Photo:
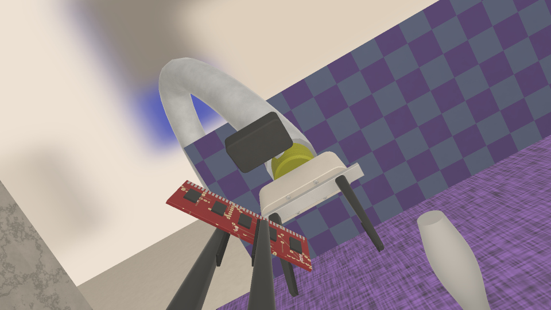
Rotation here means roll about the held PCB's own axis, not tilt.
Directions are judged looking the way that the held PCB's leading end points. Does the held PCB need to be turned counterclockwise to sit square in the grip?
Yes
